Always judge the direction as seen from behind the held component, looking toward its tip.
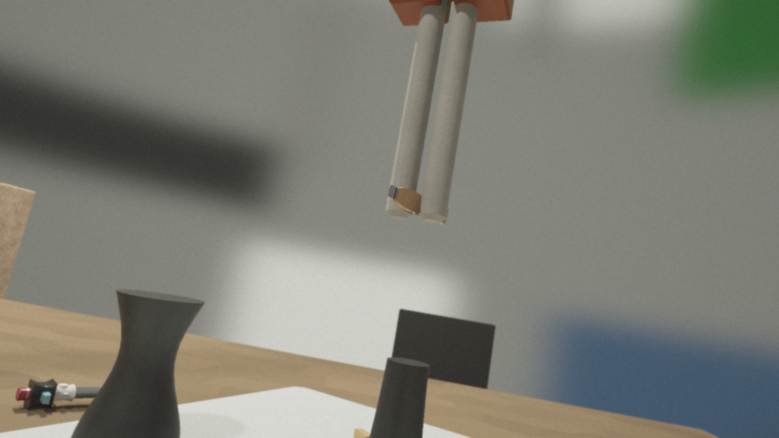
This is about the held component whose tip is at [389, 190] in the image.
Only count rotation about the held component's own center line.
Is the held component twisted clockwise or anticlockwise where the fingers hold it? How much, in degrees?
anticlockwise, 6°
